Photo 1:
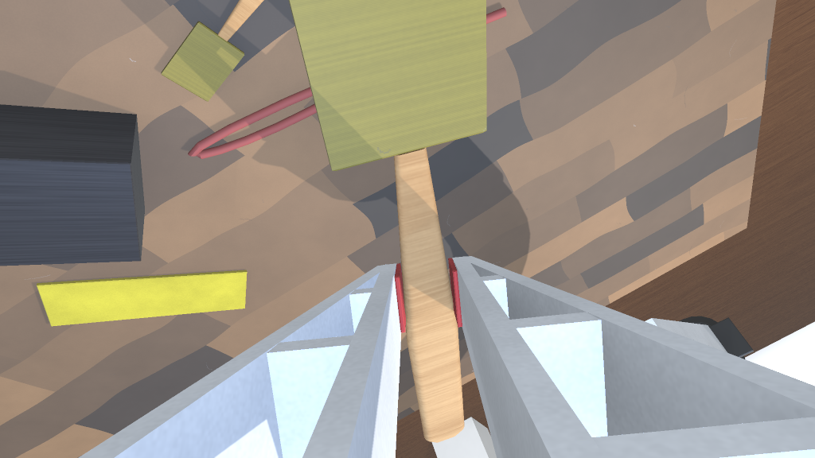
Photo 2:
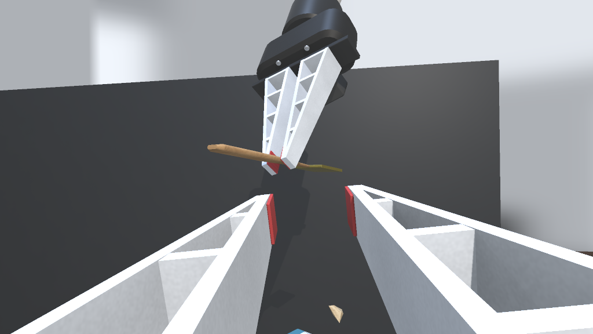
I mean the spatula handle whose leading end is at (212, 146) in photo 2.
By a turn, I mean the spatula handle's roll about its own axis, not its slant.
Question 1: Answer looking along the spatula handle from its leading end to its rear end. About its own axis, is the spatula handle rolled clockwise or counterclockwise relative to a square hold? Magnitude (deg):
15° clockwise
